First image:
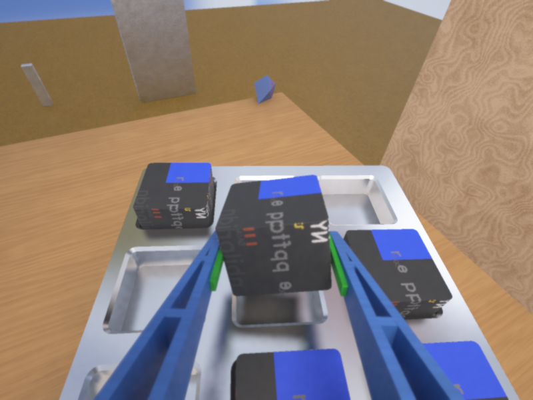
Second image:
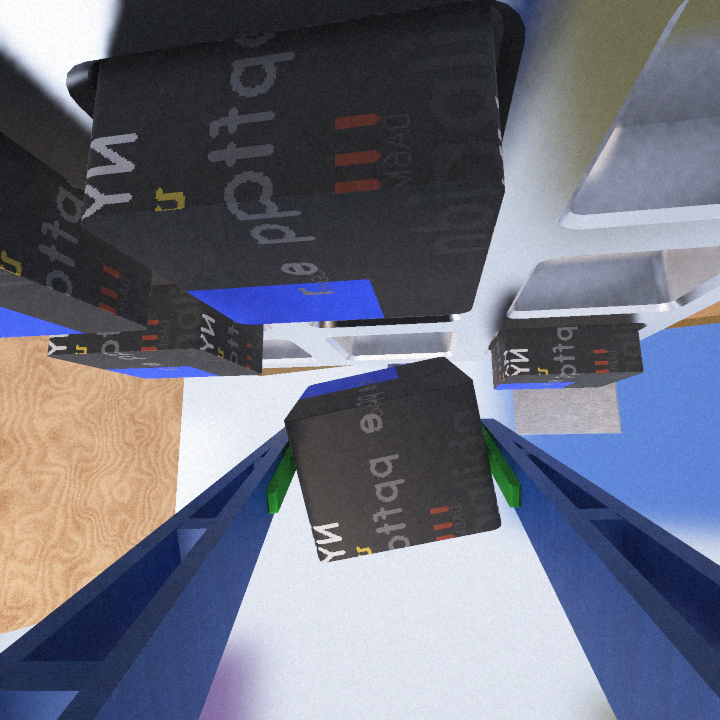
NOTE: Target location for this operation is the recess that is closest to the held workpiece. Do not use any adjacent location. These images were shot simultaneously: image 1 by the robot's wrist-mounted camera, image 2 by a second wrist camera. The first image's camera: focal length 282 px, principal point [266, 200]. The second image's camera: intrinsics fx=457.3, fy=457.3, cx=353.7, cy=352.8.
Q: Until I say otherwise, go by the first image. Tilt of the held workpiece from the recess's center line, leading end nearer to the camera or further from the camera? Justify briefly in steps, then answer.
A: If it were straight, the held workpiece would be seen about 32° from end-on
It's seen about 50° from end-on
Its rear end leans 50 - 32 = 18° further from the camera, so its leading end points nearer to the camera
Answer: Nearer
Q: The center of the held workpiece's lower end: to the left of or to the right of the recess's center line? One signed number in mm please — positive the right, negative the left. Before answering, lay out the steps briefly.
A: Leading end at [281, 260], recess at [277, 280]
Gap along the axis ≈ 24.2 mm
Pushed straight in, it lands at [277, 282]
Its miss has a component of 1.0 px to the right
Scale that way ≈ 1.7 px/mm
Offset = 1.0 / 1.7 = 0.6 mm
Answer: 0.6
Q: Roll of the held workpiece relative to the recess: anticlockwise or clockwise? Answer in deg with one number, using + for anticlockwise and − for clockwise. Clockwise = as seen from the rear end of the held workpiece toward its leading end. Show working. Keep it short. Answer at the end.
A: Across its leading end, its midline runs from [238, 263] to [325, 256]
Matched to the recess, that would run from [237, 266] to [324, 253]
So it's rolled about 5° clockwise
Answer: -5
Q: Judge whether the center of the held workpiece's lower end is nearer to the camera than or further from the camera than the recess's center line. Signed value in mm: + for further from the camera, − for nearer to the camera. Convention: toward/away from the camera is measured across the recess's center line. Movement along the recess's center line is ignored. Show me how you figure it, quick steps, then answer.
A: The first image: leading end at [281, 260], recess at [277, 280]
The second image: leading end at [376, 383], recess at [376, 303]
Let g be the gap along the axis, d the offset away from the first image's camera, and s the offset to the right in the first image
s ≈ 0.6 mm
In the first image it looks 10.4 mm out along the axis: 0.47 g + 0.88 d = 10.4
In the second image it looks 22.7 mm out along the axis: 0.95 g + 0.3 d - 0.03 s = 22.7
Solving: g = 24.3 mm, d = -1.1 mm
Answer: -1.1
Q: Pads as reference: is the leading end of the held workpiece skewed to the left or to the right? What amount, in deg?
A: Right, 10°
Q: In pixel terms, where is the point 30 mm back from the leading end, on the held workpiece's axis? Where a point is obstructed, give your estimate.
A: [273, 211]
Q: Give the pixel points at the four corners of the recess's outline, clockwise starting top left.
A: [236, 246], [310, 244], [325, 319], [235, 324]
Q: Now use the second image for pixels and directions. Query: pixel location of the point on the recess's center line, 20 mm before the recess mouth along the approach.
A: [377, 369]
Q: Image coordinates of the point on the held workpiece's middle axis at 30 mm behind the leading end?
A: [398, 482]
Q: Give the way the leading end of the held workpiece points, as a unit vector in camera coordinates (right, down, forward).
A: [-0.22, -0.97, -0.11]
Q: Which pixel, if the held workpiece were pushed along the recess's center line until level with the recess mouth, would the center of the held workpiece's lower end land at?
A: [374, 301]
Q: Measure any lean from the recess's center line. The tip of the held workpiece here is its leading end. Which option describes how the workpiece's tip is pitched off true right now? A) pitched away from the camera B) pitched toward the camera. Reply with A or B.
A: B
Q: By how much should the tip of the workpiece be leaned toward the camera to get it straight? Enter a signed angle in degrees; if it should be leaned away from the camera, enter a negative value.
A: -18°
